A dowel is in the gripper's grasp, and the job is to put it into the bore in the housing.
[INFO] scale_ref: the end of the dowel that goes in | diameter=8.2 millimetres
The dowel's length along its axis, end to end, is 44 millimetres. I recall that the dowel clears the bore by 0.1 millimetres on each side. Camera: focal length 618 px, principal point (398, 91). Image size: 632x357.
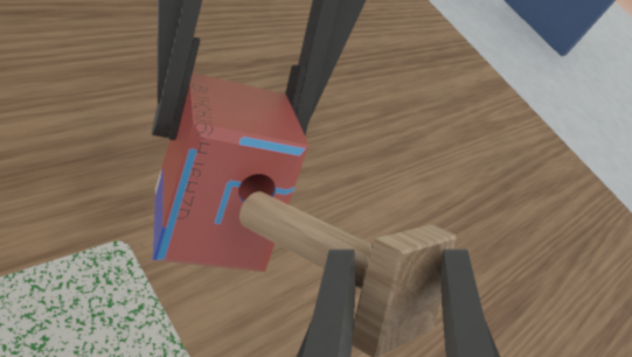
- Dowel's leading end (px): (254, 209)
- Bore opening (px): (257, 190)
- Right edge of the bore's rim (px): (275, 185)
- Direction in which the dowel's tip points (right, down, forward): [-0.80, -0.24, 0.55]
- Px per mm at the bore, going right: 4.6
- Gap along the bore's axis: 6 mm
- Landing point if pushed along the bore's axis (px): (251, 196)
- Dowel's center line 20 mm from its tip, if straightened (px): (267, 264)

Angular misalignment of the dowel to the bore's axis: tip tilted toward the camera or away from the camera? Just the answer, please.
Toward

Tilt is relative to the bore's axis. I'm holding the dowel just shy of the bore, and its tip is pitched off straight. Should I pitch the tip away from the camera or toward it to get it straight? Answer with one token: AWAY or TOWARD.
AWAY

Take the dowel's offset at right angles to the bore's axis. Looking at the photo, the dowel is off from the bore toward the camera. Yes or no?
No

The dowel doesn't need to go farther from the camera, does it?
No, it doesn't.

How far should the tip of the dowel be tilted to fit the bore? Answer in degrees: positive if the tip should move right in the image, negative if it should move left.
+34°

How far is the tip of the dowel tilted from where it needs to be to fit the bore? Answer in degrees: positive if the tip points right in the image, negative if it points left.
-34°
